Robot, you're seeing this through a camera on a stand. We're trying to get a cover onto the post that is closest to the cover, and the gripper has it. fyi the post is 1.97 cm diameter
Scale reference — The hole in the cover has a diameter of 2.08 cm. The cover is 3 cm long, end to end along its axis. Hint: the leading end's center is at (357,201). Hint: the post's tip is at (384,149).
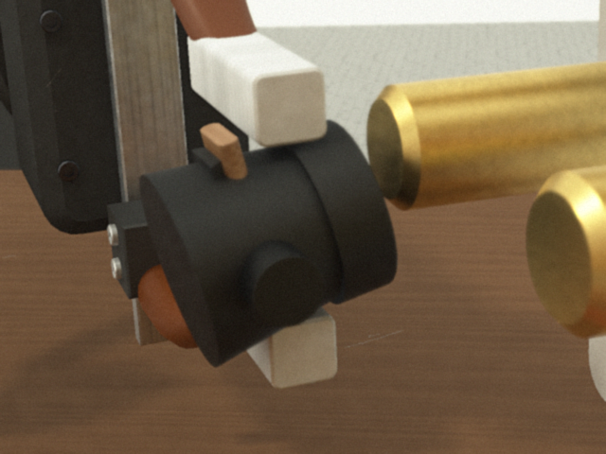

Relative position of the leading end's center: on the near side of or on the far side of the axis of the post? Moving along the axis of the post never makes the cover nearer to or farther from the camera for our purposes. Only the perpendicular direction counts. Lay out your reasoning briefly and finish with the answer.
Leading end at (357,201), post at (384,149)
Gap along the axis ≈ 4.5 mm
Pushed straight on, it lands at (384,198)
Its miss has a component of 6.2 px to the far side
Scale that way ≈ 2.22 px/mm
Offset = 6.2 / 2.22 = 2.8 mm
So: far side
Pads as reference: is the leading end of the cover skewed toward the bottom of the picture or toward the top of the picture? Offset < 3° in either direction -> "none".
up
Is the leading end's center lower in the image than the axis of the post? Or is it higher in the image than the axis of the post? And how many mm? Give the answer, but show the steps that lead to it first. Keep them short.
Leading end at (357,201), post at (384,149)
Gap along the axis ≈ 4.5 mm
Pushed straight on, it lands at (384,198)
Its miss has a component of 48.3 px toward the bottom of the picture
Scale that way ≈ 6.41 px/mm
Offset = 48.3 / 6.41 = 7.5 mm
So: 7.5 mm lower
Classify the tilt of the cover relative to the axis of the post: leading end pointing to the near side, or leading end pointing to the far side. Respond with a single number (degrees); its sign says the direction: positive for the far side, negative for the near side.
-1
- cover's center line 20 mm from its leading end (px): (240,247)
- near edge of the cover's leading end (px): (385,200)
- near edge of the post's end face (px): (402,146)
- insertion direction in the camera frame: [0.95, -0.13, 0.28]
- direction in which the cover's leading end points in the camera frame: [0.90, -0.35, 0.24]
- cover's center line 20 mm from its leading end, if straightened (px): (233,218)
